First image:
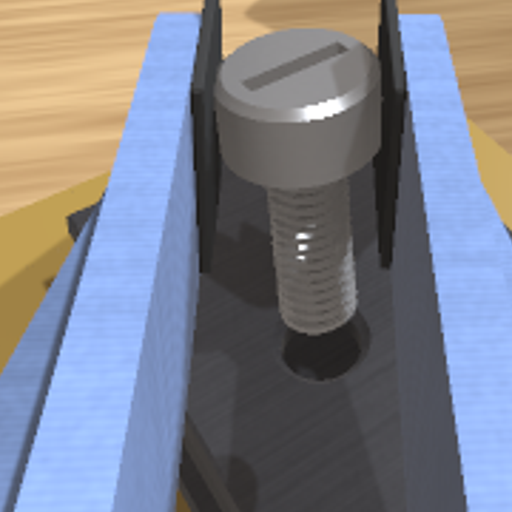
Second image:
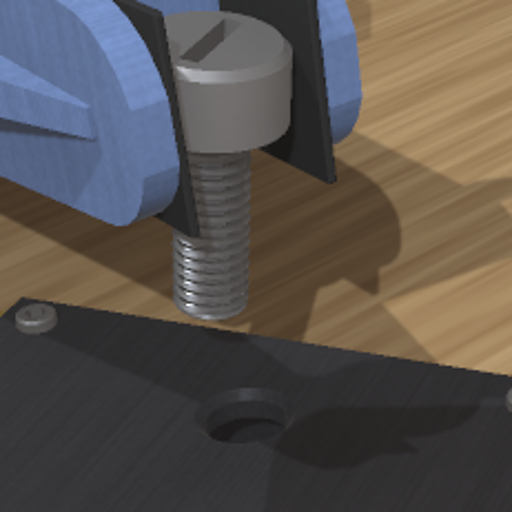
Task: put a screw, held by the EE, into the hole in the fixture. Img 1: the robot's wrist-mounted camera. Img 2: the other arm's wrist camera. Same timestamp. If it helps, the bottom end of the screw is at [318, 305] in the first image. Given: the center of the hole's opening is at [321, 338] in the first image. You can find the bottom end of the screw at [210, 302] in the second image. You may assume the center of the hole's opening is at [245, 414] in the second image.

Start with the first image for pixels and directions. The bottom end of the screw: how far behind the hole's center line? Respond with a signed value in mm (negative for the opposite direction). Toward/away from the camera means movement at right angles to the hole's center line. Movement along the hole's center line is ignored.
-5.1
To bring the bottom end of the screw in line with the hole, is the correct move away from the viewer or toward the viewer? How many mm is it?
5.1 mm away
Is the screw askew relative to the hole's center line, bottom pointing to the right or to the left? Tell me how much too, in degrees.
4° right
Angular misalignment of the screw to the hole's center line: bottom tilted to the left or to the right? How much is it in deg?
4° right
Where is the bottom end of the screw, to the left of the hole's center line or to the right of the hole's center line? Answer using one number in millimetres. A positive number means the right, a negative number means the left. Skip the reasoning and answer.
-0.3
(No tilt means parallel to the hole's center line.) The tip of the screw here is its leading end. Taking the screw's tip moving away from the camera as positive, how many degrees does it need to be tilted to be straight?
6°
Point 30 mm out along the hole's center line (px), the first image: [320, 128]
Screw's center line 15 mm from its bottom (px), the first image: [307, 184]
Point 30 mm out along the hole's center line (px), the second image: [215, 148]
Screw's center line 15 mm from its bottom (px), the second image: [211, 170]
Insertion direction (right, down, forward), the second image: [0.05, 0.77, 0.64]
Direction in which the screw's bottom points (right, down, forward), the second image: [-0.07, 0.74, 0.67]
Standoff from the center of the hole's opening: 11.3 mm
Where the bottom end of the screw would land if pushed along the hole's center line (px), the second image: [221, 394]
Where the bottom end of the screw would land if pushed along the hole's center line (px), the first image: [318, 379]
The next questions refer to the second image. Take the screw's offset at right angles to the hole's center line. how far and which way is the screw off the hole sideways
2.2 mm left
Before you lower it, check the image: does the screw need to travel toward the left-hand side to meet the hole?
No
